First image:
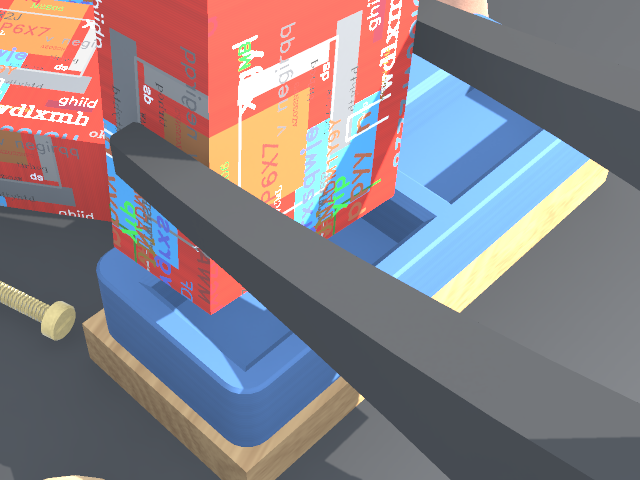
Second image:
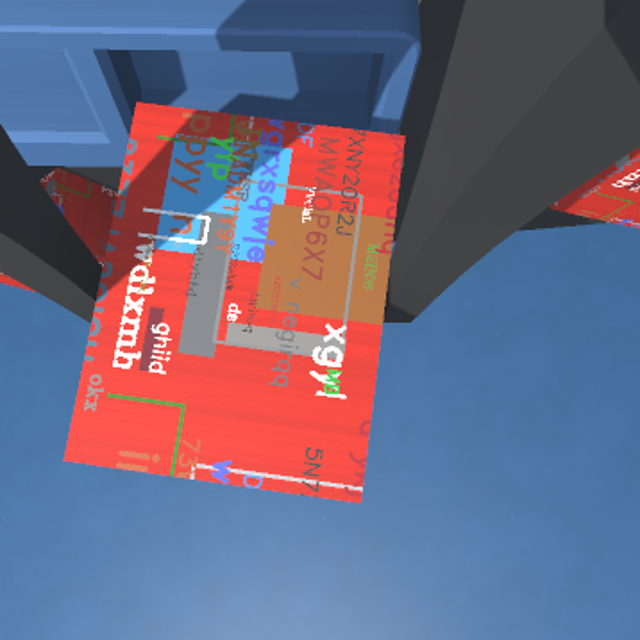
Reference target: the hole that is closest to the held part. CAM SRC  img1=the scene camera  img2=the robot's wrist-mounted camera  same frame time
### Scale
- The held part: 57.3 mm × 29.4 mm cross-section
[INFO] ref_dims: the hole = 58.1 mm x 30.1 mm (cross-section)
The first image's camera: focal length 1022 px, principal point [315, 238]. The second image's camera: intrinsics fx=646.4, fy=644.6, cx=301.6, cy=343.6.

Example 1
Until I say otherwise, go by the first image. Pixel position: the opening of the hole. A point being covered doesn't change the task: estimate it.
[292, 247]
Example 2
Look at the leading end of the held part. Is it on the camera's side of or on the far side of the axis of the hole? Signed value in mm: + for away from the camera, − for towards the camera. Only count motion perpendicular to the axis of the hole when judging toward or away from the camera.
-0.5
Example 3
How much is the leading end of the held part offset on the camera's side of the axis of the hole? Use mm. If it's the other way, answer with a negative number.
0.5
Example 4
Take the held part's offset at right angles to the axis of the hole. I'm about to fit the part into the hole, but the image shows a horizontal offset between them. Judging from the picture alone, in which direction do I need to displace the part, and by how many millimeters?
Right, 7.1 mm.
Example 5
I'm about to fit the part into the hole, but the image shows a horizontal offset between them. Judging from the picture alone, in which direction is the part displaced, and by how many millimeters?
Left, 7.1 mm.
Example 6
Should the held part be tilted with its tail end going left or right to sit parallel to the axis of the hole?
left
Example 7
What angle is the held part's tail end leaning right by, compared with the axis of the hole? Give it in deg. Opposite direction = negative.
2
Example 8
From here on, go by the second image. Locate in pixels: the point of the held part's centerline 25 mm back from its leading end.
[257, 252]
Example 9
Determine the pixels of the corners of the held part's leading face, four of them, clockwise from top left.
[136, 101], [405, 135], [387, 192], [166, 164]
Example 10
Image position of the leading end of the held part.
[273, 151]
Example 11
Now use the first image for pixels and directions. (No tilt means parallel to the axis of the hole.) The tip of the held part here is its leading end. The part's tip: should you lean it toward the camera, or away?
away
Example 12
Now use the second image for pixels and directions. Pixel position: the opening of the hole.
[250, 103]
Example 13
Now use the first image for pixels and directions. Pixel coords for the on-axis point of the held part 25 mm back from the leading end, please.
[262, 123]
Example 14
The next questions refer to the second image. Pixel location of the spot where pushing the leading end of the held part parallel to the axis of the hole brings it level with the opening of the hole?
[273, 116]
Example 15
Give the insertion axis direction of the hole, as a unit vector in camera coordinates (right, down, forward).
[0.00, -0.96, 0.27]
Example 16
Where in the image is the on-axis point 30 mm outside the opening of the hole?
[247, 222]
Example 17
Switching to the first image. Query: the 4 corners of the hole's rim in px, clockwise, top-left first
[150, 281], [331, 153], [425, 216], [245, 360]
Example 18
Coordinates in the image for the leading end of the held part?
[260, 220]
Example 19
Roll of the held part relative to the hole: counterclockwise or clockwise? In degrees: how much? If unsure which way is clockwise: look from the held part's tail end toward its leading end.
1° counterclockwise
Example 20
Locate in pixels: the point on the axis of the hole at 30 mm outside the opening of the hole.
[293, 150]
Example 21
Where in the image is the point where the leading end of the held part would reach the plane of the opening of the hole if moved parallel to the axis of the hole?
[260, 249]
